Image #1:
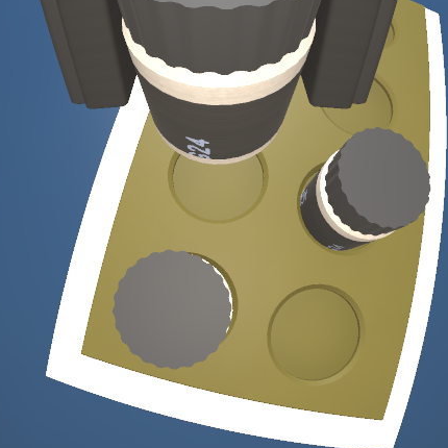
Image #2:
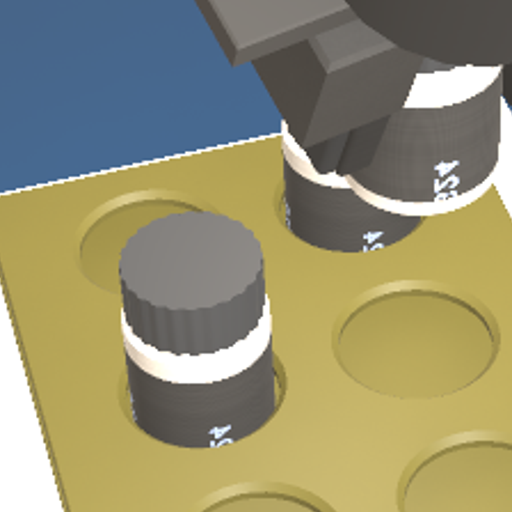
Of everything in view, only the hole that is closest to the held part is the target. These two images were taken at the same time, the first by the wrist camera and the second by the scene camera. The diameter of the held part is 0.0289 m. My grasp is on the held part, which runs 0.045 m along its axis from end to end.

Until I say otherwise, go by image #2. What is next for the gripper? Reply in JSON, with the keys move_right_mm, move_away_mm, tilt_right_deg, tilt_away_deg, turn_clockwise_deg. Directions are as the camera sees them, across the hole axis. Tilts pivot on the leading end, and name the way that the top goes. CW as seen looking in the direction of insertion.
{"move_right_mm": -0.5, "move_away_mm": 0.8, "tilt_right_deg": 0, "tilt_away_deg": 0, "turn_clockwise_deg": 0}
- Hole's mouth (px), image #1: (218, 174)
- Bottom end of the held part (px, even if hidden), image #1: (218, 107)
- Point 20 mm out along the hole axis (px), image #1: (218, 151)
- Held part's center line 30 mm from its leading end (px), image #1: (218, 14)
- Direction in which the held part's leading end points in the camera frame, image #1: [0.00, 0.14, 0.99]
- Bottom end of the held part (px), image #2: (420, 171)
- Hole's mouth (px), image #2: (415, 337)
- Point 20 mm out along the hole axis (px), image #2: (416, 264)
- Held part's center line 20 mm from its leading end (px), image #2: (421, 85)
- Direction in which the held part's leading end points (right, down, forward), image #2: [0.09, 0.66, 0.75]
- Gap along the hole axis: 44.2 mm
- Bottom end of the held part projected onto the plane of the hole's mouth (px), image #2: (417, 340)
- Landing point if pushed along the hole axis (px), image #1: (218, 171)
